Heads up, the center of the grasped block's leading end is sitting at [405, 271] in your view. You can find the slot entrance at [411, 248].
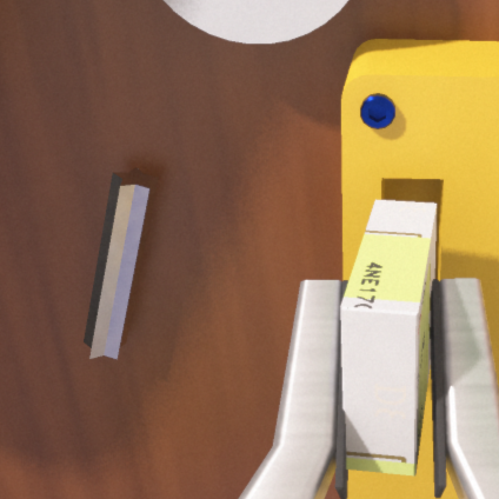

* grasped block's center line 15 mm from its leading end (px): [391, 336]
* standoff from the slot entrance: 7.5 mm
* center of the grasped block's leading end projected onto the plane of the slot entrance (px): [406, 245]
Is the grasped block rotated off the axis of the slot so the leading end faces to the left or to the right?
right
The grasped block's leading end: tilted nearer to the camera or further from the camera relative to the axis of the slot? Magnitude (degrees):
nearer, 1 degree
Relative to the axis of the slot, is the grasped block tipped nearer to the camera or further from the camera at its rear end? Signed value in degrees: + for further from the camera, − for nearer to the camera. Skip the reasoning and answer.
1
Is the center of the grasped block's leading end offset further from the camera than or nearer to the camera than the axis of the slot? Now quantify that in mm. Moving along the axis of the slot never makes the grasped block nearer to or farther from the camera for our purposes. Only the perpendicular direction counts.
nearer, 0.5 mm
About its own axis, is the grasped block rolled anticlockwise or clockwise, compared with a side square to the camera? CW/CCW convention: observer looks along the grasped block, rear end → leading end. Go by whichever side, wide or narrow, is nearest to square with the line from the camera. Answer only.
anticlockwise
